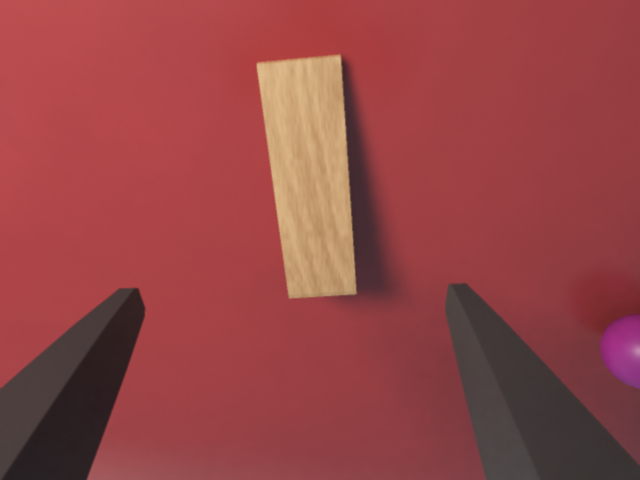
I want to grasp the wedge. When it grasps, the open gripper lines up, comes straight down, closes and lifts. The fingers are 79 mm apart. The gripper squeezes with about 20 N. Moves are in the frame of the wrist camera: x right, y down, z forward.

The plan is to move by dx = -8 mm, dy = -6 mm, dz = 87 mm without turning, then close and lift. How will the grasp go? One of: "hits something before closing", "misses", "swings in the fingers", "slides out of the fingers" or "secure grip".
secure grip

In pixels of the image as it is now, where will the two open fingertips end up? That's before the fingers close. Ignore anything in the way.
[200, 259] and [373, 256]

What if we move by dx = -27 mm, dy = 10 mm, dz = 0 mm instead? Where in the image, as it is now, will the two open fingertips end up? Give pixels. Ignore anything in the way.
[37, 335] and [340, 332]
